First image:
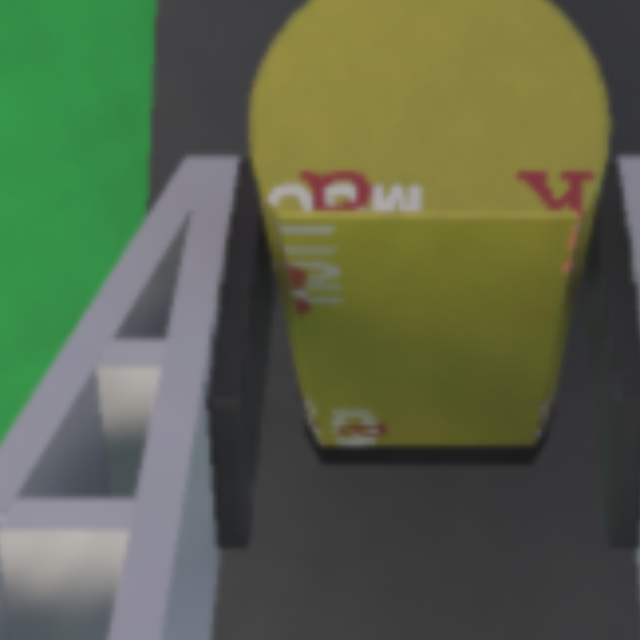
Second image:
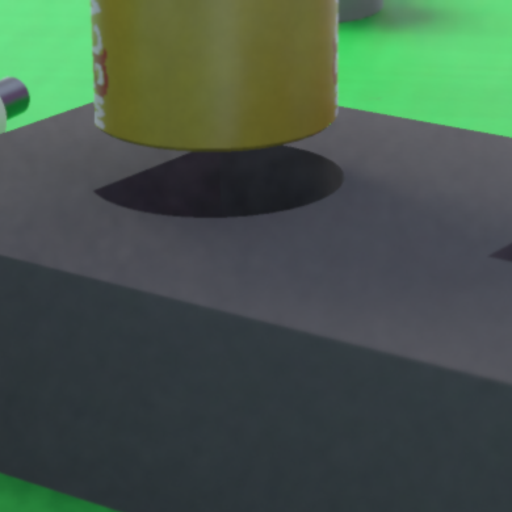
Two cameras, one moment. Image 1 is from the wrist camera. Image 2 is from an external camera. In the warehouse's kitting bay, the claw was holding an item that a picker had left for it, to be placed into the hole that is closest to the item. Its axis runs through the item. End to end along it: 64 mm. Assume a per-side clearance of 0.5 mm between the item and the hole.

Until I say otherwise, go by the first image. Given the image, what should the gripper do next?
It's lined up and straight, so push it straight in.
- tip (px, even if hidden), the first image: x=427, y=374
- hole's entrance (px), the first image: x=427, y=389
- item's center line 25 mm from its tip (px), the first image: x=428, y=295
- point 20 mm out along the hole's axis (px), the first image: x=427, y=332
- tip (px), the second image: x=214, y=116
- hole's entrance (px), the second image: x=216, y=177
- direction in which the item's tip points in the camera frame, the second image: [0.00, 0.92, 0.38]
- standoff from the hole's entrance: 6.1 mm
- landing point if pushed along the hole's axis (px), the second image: x=215, y=177
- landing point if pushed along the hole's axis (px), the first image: x=427, y=391
